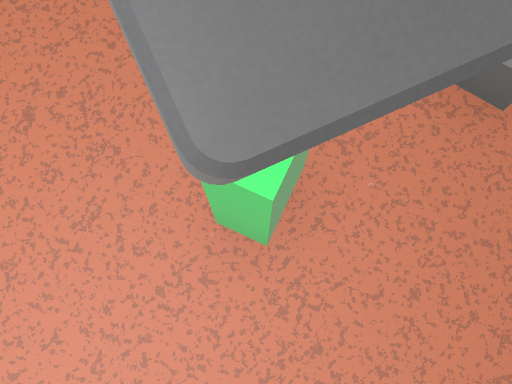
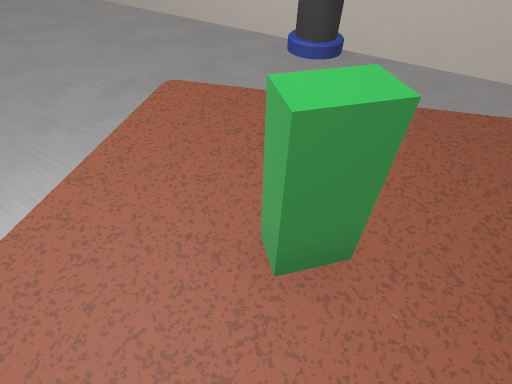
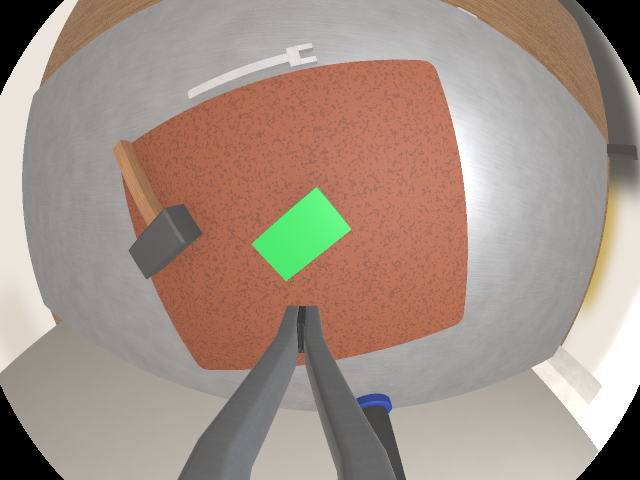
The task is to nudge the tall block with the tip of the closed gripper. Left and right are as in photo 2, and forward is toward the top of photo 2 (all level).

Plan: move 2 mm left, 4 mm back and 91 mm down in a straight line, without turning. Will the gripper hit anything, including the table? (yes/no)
yes
